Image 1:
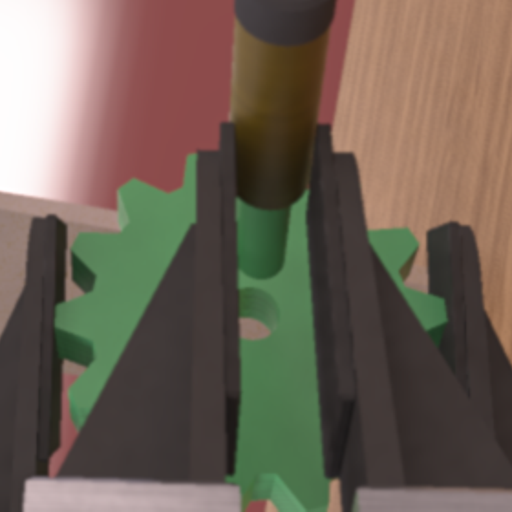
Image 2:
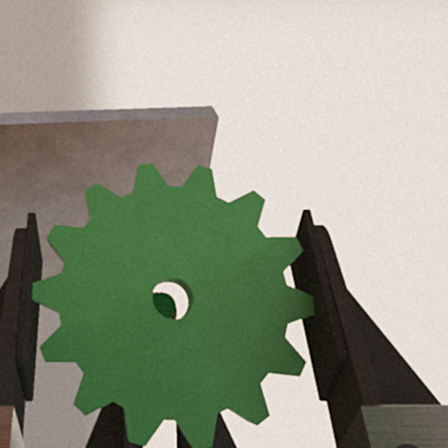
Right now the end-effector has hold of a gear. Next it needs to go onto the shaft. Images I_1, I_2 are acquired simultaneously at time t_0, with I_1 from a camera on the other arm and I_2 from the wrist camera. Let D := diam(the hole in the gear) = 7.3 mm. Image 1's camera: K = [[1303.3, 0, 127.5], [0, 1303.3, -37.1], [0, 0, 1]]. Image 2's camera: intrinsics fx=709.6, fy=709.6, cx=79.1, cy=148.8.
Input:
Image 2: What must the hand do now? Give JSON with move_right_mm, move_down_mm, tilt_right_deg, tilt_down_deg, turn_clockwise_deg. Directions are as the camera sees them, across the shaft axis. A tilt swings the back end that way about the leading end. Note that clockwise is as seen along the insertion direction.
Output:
{"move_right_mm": -0.4, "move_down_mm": -0.1, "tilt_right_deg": -2, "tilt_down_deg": 0, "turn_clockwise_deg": 0}
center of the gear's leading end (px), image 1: (251, 313)
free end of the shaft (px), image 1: (260, 257)
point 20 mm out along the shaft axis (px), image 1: (252, 335)
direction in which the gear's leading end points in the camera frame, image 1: [0.01, -0.68, -0.74]
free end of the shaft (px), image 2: (162, 306)
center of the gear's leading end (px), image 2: (168, 301)
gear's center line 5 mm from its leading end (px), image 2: (171, 299)
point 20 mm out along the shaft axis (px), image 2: (168, 298)
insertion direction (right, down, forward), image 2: [0.05, 0.28, 0.96]
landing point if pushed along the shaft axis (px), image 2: (164, 306)
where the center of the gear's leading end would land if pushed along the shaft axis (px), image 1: (256, 258)
